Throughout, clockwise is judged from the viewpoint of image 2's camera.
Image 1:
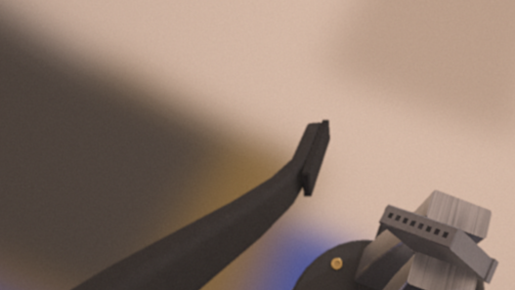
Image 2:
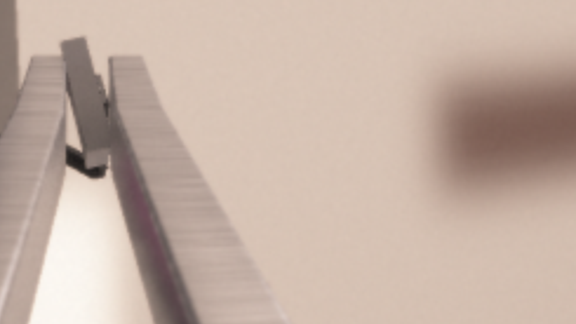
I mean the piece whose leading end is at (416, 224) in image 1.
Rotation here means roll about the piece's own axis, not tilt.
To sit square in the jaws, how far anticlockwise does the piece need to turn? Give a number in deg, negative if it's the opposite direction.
-13

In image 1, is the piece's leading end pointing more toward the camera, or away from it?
Toward
